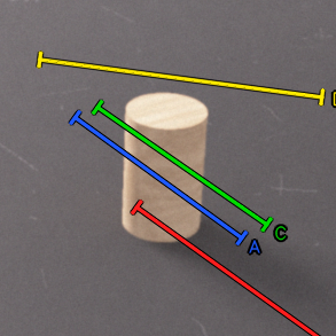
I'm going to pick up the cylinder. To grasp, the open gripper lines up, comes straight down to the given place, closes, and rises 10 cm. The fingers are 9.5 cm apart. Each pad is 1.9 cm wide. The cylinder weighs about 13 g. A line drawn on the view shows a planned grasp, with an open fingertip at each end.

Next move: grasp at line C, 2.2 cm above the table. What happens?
It's held firmly, and lifts cleanly.
